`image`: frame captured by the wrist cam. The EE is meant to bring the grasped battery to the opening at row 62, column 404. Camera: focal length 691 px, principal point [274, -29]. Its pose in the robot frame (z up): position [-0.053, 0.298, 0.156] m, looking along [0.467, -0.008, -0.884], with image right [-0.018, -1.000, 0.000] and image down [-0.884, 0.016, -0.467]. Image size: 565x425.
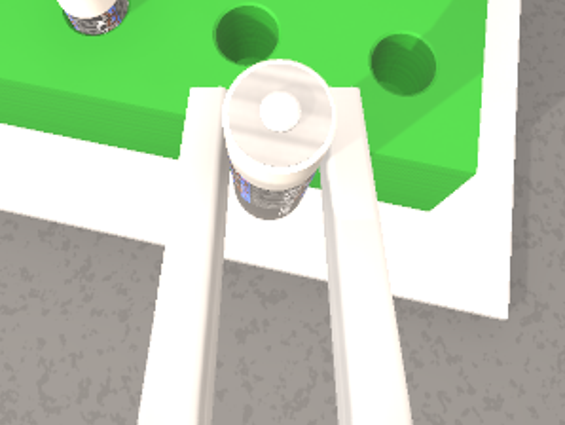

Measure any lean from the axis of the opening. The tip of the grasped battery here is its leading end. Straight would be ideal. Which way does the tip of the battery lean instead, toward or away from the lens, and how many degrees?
Away from the lens, 2°
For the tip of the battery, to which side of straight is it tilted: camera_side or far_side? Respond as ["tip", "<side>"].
["tip", "far_side"]
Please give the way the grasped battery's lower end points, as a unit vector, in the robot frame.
[0.05, 0.03, -1.00]
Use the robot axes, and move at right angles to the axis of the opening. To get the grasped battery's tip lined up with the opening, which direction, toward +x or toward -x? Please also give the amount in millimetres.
21.1 mm +x
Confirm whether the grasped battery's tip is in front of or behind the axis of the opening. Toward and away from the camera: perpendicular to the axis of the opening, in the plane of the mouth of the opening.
in front
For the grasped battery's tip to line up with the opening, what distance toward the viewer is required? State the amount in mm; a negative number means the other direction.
-27.8
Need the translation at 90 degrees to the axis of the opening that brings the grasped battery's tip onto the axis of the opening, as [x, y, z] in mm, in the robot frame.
[21.1, -23.4, 0.0]
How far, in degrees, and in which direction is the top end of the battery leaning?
3° to the right
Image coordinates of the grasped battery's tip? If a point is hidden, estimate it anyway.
[269, 183]
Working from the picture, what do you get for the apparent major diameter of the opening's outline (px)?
66
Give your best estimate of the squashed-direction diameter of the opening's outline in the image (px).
59
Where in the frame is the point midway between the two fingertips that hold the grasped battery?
[274, 122]
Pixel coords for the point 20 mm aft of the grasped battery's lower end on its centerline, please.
[273, 159]
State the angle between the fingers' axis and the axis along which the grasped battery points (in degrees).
56
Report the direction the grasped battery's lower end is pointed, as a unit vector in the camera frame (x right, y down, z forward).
[-0.03, 0.42, 0.91]
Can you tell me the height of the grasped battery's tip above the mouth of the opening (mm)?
7.0
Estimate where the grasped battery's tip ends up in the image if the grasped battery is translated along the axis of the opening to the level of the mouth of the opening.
[269, 191]
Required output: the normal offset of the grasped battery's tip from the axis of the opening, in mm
31.5
